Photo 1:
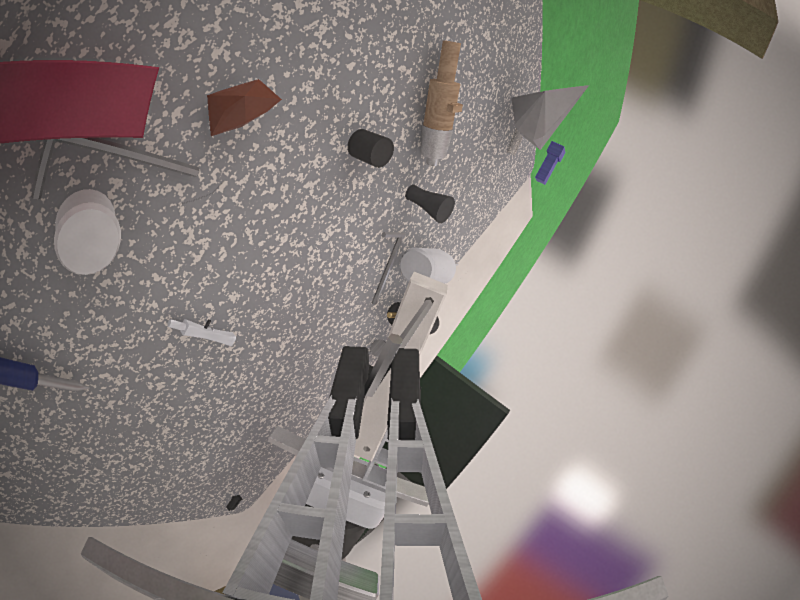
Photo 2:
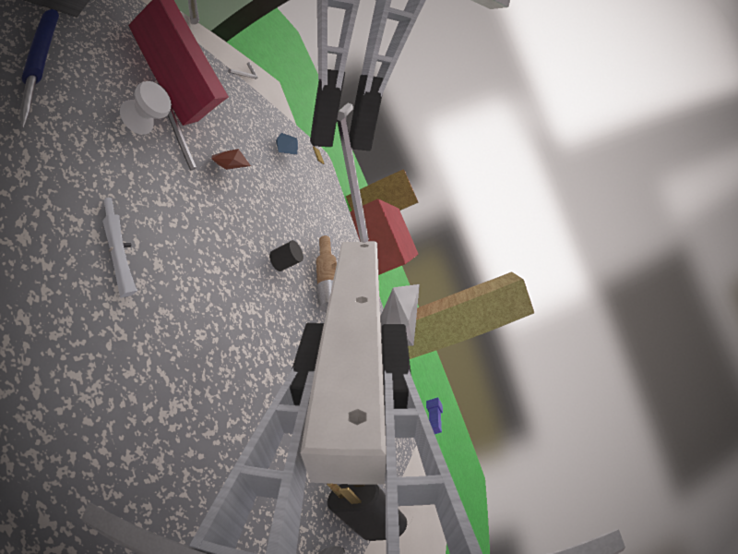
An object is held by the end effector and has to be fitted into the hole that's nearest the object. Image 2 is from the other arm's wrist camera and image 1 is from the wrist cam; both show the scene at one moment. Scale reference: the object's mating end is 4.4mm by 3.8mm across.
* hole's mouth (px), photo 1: [428, 301]
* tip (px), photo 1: [428, 303]
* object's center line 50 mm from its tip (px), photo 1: [386, 365]
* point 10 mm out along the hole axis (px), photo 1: [427, 308]
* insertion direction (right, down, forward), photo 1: [0.13, -0.32, 0.94]
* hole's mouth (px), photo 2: [364, 245]
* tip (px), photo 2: [364, 240]
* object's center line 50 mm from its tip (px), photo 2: [346, 143]
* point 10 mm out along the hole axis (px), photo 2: [364, 226]
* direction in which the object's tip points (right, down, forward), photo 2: [0.13, 0.77, 0.63]
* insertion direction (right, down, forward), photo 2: [-0.01, 0.88, 0.48]
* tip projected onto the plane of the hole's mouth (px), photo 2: [364, 245]
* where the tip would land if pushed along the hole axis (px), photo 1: [429, 301]
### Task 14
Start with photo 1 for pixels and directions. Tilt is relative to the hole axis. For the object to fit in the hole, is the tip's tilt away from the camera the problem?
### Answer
No
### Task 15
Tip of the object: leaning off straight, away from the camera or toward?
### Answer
Toward
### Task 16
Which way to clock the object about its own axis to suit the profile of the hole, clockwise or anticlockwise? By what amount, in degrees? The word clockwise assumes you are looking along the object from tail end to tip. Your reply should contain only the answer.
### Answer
anticlockwise, 6°
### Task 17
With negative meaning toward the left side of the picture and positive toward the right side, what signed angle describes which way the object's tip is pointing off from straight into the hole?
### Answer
+10°
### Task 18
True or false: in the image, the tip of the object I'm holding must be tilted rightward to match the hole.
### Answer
False
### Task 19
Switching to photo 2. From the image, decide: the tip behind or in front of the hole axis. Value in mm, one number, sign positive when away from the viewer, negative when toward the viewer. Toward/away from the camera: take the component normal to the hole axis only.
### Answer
0.0
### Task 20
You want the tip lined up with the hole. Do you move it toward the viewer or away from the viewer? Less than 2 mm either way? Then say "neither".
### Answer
neither
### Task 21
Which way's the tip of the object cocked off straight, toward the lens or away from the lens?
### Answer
Away
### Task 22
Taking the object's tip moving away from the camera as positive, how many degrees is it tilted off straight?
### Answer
11°
